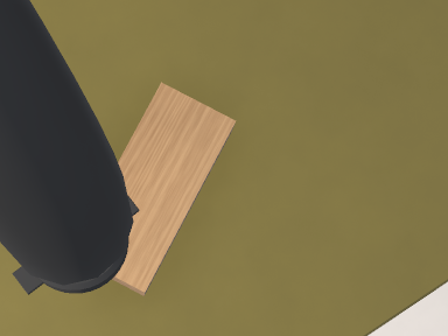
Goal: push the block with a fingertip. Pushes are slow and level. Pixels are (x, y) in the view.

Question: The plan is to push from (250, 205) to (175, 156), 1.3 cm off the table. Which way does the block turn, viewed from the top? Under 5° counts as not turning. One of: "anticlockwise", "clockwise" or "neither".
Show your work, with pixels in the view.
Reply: In the view, it goes mostly left.
The center of mass is at (152, 190).
The push's line passes above the center of mass.
Pushing left, above the center of mass, turns it counterclockwise.
Answer: anticlockwise
